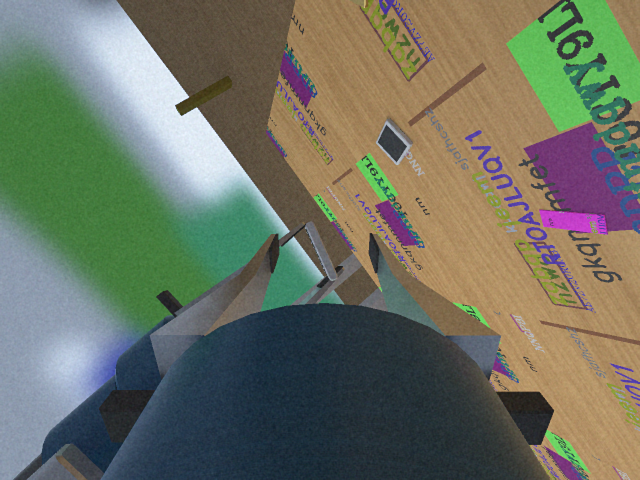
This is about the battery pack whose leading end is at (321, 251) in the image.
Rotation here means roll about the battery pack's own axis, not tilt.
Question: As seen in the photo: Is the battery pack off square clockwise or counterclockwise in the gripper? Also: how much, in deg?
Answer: clockwise, 17°
